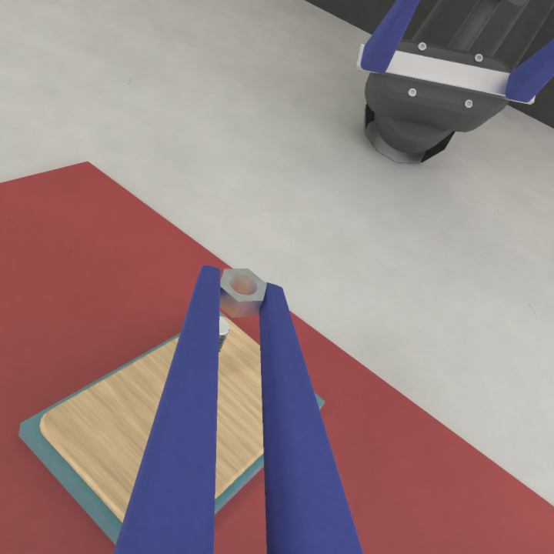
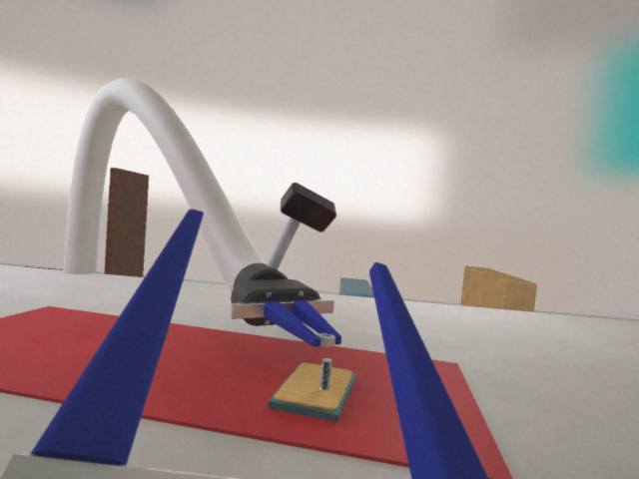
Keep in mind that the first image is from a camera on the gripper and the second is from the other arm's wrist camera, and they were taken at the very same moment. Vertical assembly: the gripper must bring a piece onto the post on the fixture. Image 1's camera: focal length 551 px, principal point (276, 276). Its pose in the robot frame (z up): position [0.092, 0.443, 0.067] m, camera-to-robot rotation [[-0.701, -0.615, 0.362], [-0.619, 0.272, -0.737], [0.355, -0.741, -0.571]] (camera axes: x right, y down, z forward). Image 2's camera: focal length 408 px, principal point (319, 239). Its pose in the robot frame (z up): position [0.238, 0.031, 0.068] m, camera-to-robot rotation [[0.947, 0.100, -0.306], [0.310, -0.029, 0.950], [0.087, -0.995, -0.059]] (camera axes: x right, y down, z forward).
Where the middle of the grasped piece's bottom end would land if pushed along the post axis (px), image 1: (224, 329)
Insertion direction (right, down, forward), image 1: [-0.35, 0.74, 0.57]
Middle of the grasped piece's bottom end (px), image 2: (325, 344)
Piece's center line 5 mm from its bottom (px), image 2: (326, 338)
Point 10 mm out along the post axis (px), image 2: (328, 347)
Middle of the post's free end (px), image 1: (217, 324)
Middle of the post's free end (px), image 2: (327, 359)
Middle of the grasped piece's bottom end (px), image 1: (236, 301)
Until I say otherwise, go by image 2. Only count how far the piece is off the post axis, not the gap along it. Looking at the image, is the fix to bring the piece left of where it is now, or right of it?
The fix is to bring it right.
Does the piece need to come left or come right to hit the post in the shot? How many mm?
Right, 2.5 mm
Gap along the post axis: 12.0 mm
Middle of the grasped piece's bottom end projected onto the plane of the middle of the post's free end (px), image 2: (324, 359)
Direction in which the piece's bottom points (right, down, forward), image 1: [-0.32, 0.72, 0.62]
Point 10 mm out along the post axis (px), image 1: (227, 300)
